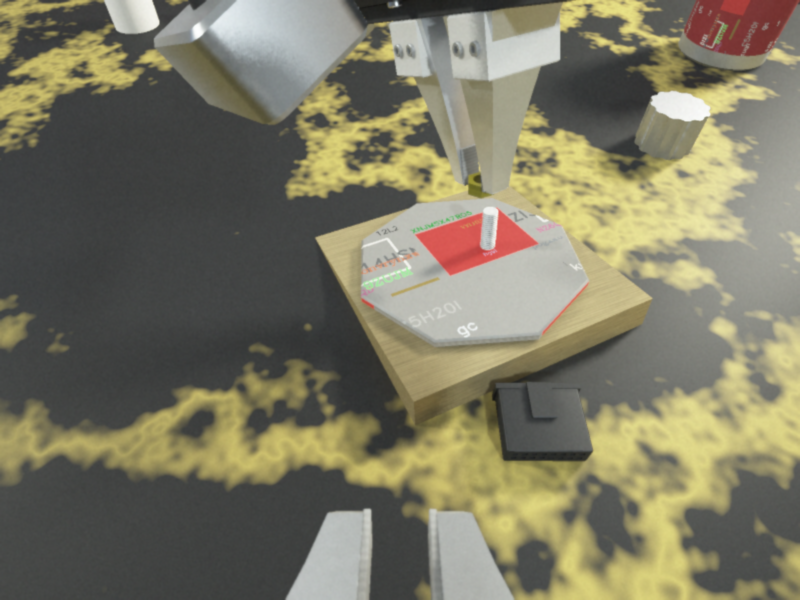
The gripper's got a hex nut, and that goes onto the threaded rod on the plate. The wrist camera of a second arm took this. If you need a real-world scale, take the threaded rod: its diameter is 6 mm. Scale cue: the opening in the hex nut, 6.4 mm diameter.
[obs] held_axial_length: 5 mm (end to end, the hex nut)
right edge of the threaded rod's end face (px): (498, 211)
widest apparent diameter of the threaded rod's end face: 15 px
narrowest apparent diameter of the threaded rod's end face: 8 px
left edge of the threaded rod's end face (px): (483, 210)
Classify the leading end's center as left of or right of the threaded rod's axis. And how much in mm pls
4 mm left
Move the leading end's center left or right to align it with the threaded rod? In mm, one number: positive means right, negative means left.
4
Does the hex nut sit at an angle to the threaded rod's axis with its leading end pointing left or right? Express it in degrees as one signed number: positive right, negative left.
-0.4
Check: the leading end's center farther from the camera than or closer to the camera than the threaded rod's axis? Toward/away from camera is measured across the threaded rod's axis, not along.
closer
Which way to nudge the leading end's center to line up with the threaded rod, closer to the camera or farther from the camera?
farther
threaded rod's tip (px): (490, 210)
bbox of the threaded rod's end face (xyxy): [483, 206, 497, 214]
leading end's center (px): (480, 191)
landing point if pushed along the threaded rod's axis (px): (479, 216)
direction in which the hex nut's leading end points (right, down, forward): [0.05, 0.72, 0.69]
